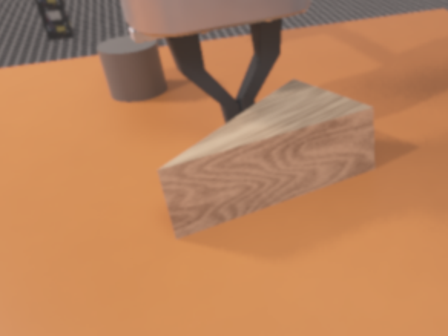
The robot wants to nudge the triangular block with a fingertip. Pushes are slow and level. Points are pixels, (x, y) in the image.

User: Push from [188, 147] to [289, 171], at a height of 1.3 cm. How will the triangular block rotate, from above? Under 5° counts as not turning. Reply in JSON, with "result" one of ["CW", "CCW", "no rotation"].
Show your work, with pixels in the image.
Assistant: In the image, it goes mostly right.
The center of mass is at [286, 146]. Projected to the push's height, it's at [287, 156].
The push's line passes below the center of mass.
Pushing right, below the center of mass, turns it counterclockwise.
Answer: {"result": "CCW"}
